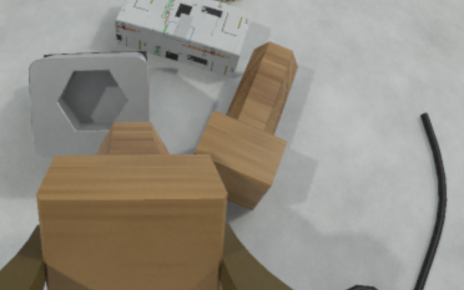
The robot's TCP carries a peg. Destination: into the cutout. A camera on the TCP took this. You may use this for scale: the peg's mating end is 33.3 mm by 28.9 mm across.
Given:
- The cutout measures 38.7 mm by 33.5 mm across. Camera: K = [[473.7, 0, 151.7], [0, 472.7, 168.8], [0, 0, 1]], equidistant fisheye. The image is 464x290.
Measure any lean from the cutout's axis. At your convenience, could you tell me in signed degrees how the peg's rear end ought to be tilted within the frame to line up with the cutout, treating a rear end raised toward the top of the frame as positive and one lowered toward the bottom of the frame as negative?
+4.1°

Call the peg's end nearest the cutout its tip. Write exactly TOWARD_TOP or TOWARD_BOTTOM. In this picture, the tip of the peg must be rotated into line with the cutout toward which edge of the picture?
TOWARD_BOTTOM

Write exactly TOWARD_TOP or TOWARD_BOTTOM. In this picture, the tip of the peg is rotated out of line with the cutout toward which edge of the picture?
TOWARD_TOP

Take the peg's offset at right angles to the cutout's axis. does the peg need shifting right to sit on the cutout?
no

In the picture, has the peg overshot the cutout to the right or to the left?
It has overshot to the right.

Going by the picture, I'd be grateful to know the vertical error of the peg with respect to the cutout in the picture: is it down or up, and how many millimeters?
Down, 17.3 mm

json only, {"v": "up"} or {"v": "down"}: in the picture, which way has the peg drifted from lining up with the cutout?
{"v": "down"}
